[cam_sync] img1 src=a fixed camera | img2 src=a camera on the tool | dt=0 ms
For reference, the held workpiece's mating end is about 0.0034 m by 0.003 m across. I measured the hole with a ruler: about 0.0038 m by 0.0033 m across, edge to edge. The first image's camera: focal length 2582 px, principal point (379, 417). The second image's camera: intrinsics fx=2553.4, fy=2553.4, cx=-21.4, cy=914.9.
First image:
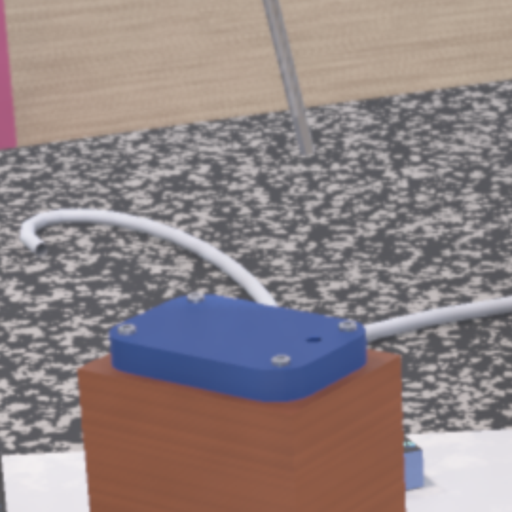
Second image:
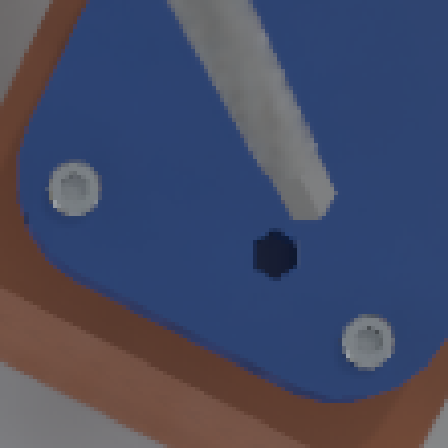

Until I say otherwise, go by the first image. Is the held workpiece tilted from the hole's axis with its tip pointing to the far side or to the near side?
Far side

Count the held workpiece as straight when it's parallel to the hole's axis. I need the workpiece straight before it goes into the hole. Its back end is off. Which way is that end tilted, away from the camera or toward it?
Toward the camera.

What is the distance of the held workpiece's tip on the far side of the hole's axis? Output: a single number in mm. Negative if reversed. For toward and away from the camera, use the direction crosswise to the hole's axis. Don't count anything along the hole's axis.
-2.5

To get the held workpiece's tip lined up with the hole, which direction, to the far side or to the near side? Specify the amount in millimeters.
Far side, 2.5 mm

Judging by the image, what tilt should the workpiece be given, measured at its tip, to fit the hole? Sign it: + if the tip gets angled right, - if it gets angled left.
-9.7°

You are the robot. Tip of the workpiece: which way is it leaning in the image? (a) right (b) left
a
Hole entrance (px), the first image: (313, 339)
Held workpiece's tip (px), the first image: (307, 152)
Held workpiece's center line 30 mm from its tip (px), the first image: (278, 31)
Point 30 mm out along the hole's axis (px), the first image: (307, 213)
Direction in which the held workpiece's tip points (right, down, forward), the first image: [0.20, 0.81, 0.55]
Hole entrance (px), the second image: (275, 254)
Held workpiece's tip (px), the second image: (308, 195)
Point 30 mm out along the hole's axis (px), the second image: (319, 206)
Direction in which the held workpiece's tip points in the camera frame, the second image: [0.26, -0.01, 0.97]
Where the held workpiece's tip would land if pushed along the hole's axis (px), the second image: (245, 269)
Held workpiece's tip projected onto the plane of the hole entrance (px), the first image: (317, 343)
